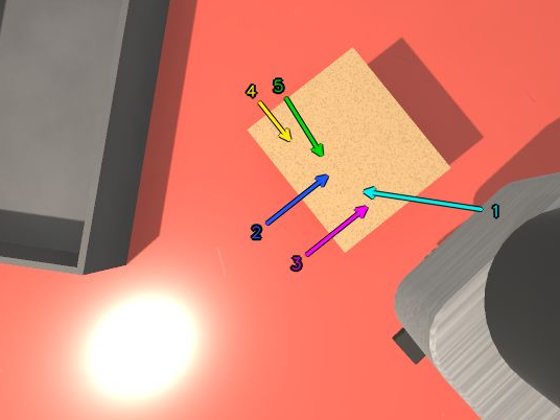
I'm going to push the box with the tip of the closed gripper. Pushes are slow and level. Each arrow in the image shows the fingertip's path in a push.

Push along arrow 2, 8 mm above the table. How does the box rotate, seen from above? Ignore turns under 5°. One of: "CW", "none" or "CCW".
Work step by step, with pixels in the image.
The push goes from (267, 223) to (326, 176).
In the image, it goes mostly right.
The center of mass is at (345, 158). Projected to the push's height, it's at (342, 163).
The push's line passes through the center of mass.
Pushing right, through the center of mass, slides it with almost no turn.
Answer: none
